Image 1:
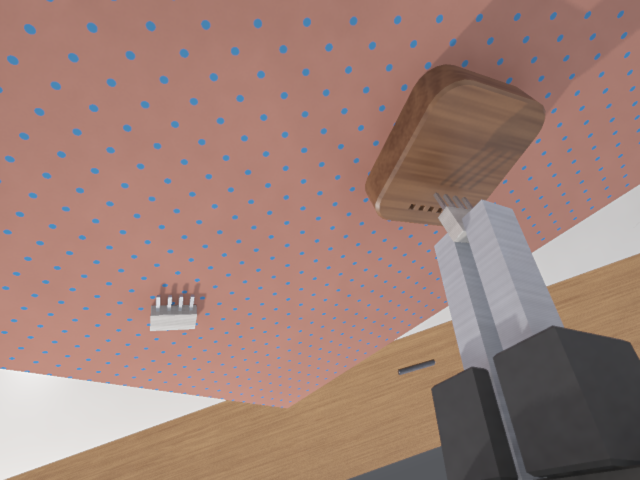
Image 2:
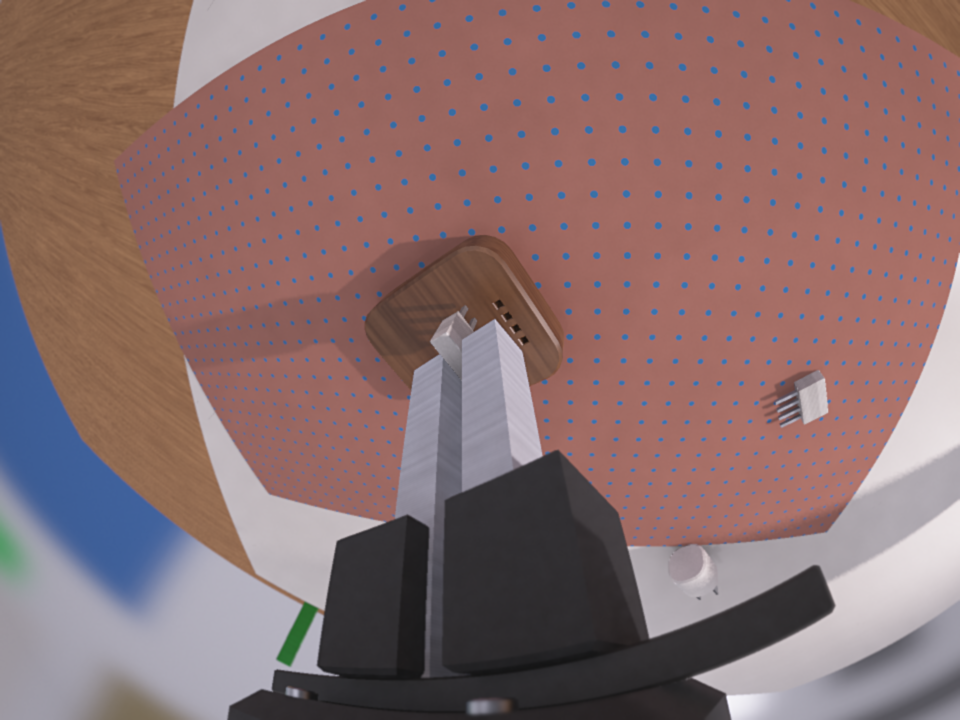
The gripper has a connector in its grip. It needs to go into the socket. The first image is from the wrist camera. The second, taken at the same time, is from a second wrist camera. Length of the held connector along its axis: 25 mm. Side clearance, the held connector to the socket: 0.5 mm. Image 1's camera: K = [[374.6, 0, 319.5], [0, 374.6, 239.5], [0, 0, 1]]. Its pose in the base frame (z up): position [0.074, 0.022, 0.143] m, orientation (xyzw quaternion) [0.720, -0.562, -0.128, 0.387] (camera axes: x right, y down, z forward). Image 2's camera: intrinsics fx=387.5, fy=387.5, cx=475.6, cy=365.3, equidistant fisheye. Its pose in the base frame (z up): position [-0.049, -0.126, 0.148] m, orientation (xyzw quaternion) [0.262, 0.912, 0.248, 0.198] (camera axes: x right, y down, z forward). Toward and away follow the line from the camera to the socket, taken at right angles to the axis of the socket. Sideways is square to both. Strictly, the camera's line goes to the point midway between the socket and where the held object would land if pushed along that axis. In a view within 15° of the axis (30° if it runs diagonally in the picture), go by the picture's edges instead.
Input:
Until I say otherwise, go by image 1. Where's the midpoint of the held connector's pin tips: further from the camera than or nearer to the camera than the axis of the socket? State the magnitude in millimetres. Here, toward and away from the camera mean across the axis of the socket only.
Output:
Nearer, 0.8 mm
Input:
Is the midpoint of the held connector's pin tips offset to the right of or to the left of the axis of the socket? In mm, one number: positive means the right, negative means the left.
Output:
10.6
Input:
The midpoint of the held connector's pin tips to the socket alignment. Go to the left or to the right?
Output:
Left
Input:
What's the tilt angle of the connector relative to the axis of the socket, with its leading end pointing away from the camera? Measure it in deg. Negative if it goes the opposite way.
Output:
-1
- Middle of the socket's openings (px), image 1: (426, 208)
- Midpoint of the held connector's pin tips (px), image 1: (449, 196)
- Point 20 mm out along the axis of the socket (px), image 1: (448, 241)
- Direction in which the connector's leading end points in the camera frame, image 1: [-0.24, -0.73, 0.64]
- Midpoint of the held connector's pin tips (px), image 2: (478, 326)
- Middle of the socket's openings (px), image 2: (511, 322)
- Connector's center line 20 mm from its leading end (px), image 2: (464, 358)
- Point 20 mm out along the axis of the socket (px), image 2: (500, 355)
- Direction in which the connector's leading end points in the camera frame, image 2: [0.20, -0.54, 0.82]
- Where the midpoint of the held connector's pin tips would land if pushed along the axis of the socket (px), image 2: (480, 323)
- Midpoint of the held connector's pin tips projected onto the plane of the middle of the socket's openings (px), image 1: (447, 193)
